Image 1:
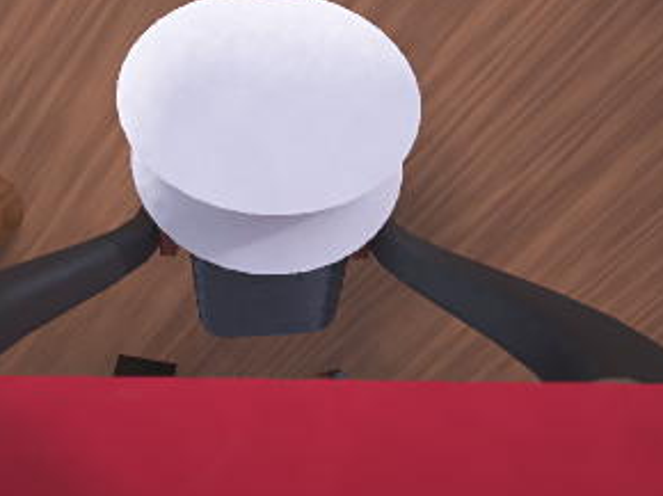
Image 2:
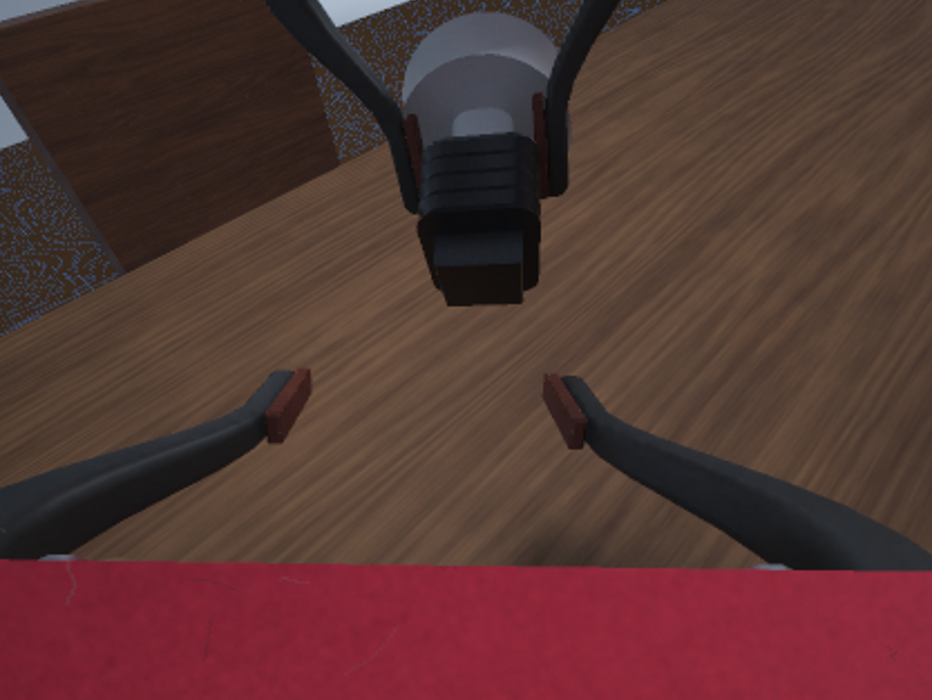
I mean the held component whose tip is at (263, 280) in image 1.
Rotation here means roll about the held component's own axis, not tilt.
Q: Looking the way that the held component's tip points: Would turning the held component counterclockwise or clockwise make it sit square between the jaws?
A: clockwise
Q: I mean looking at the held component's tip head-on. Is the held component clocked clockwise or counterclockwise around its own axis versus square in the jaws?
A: clockwise
